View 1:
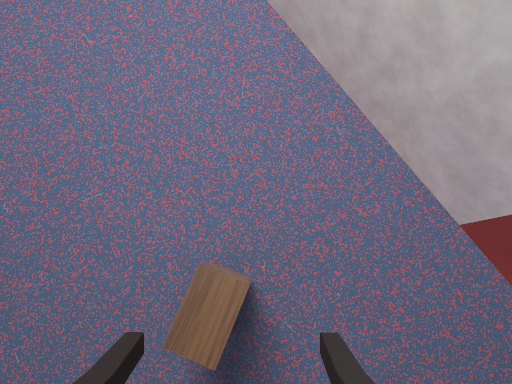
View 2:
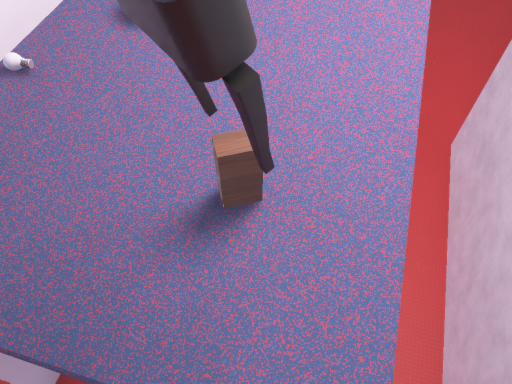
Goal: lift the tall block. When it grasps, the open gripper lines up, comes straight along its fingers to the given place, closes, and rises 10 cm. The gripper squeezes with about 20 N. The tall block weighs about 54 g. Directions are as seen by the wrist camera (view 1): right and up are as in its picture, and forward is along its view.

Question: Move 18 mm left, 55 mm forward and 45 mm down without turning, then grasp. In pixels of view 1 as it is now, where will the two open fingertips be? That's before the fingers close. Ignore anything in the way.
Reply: (143, 379) and (269, 379)

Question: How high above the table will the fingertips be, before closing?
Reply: 41 mm

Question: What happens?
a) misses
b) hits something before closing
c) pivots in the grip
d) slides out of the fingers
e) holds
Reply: a

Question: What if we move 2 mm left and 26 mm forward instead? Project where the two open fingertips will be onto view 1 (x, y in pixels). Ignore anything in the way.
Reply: (158, 318) and (306, 318)

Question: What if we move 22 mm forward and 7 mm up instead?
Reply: (159, 306) and (311, 306)

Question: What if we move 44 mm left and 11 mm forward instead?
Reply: (51, 331) and (213, 331)

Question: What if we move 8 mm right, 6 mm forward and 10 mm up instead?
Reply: (166, 312) and (336, 312)

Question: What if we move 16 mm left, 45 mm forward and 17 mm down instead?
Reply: (142, 336) and (274, 336)

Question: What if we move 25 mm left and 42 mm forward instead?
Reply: (123, 307) and (257, 307)
